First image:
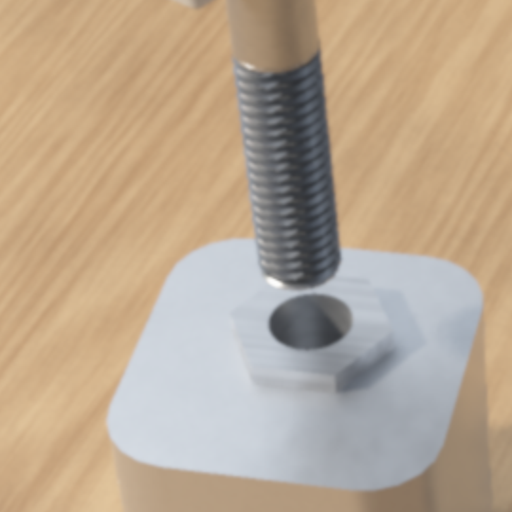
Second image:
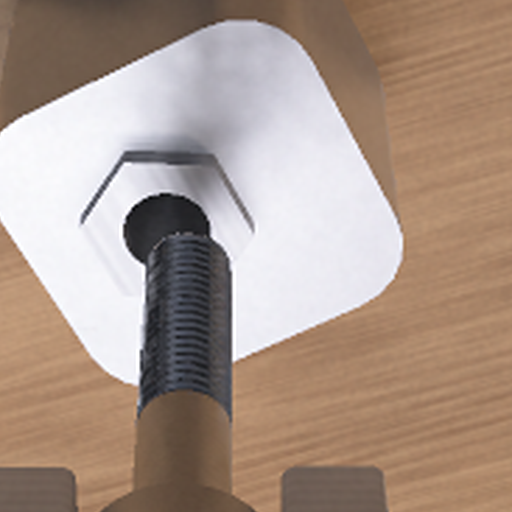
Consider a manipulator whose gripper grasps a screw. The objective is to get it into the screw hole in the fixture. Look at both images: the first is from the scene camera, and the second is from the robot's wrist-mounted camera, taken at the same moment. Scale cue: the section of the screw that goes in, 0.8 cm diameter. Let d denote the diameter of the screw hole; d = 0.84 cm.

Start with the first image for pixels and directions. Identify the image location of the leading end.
(300, 265)

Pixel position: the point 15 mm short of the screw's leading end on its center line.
(286, 138)

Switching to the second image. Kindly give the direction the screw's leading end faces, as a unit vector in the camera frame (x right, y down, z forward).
[0.00, -0.62, 0.78]

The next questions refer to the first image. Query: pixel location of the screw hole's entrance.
(310, 321)

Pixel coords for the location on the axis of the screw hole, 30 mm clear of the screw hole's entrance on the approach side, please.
(284, 71)

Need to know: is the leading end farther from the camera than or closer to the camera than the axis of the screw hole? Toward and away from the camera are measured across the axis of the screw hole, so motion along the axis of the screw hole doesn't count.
closer

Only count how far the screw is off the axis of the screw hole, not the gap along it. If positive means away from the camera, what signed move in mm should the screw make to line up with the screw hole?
+3 mm

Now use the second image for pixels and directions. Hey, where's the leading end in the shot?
(189, 268)

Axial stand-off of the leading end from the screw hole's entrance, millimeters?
10 mm

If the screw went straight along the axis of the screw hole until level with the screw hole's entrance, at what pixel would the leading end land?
(190, 216)

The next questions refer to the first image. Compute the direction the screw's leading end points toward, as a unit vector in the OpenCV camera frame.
[0.07, 0.79, 0.61]

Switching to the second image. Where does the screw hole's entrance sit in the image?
(167, 232)

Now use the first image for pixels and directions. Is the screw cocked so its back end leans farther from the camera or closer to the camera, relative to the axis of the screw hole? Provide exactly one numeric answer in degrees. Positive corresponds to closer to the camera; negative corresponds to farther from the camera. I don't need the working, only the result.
0

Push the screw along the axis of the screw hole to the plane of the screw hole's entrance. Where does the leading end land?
(308, 340)

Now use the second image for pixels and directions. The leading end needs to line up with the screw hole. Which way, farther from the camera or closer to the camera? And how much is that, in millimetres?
2 mm farther

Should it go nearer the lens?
No
